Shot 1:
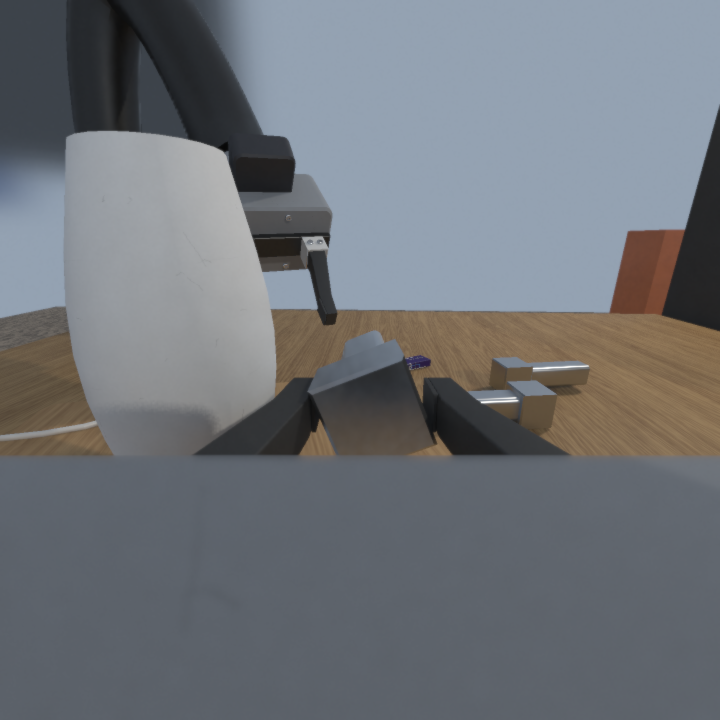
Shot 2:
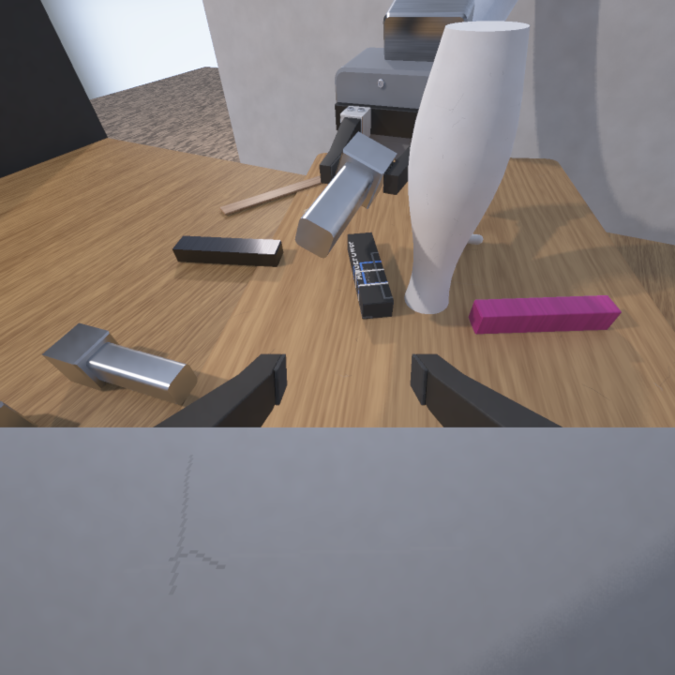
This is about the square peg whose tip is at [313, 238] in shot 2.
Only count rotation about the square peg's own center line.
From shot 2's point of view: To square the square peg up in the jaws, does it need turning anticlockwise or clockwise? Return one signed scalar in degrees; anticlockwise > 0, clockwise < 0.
22
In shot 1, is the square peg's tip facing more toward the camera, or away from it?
away
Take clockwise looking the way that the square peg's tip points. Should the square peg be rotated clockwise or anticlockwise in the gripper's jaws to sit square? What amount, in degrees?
clockwise, 22°
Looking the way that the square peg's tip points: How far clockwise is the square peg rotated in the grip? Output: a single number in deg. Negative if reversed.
-22
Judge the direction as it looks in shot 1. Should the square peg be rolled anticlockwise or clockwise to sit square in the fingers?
clockwise
